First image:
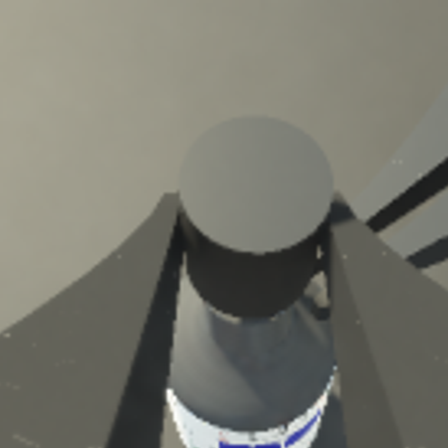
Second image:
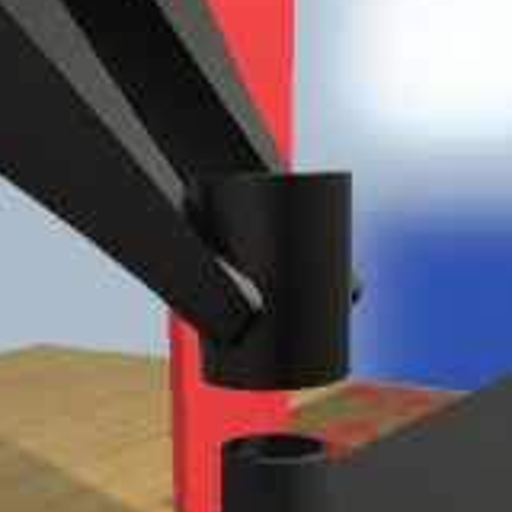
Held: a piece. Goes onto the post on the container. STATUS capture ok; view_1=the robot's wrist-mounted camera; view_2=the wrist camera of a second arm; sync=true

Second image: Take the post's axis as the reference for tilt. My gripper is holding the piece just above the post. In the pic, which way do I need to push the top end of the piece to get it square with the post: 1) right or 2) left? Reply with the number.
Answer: 1
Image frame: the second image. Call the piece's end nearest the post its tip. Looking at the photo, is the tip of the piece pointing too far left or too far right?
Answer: It's pointing too far right.
